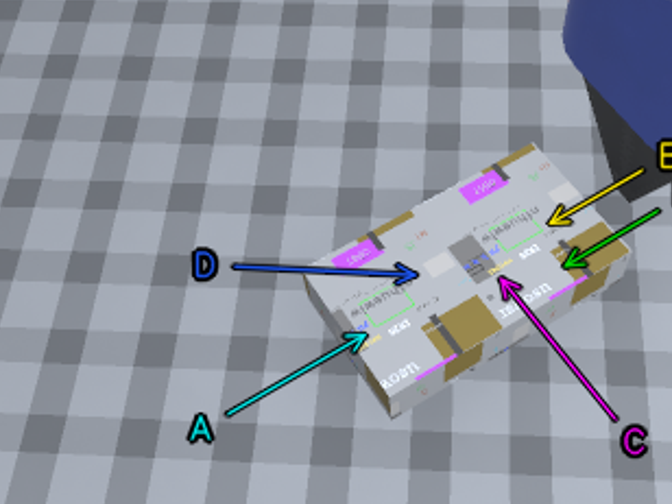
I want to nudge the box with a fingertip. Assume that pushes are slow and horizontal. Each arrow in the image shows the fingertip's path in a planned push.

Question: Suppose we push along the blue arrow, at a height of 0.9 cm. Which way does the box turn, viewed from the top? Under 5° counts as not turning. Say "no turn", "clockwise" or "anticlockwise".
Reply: anticlockwise
